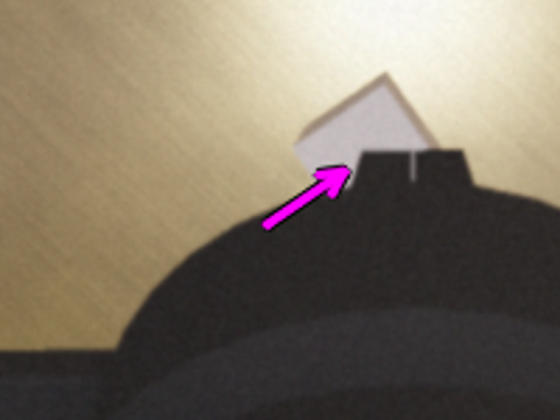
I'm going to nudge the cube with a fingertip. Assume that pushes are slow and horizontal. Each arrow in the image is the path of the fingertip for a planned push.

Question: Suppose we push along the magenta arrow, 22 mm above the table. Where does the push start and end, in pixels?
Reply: From (267, 224) to (344, 171)

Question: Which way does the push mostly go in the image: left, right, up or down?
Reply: right

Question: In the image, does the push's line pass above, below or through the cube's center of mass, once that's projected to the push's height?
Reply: Through it

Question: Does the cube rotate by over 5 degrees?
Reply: No
